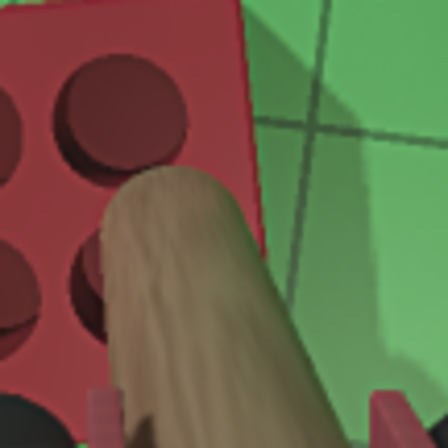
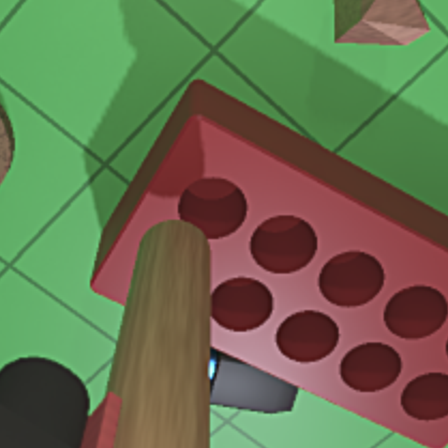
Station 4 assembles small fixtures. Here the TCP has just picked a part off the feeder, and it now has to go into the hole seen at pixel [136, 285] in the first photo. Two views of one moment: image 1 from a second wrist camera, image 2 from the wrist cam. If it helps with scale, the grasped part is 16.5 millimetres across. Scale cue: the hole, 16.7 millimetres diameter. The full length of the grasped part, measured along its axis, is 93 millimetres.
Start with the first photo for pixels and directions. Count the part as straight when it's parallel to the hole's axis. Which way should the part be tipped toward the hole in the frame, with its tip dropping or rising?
dropping
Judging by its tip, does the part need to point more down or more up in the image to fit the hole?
down
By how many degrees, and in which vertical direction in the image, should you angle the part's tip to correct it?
6° down
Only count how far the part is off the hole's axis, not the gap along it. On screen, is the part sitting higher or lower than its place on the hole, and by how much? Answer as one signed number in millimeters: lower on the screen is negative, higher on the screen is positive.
+8.4 mm
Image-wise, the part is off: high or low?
High
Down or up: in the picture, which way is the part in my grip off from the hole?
up
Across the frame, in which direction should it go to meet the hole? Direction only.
left
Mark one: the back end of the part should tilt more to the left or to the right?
left
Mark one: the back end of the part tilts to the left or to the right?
right
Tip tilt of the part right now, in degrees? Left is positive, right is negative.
+5°
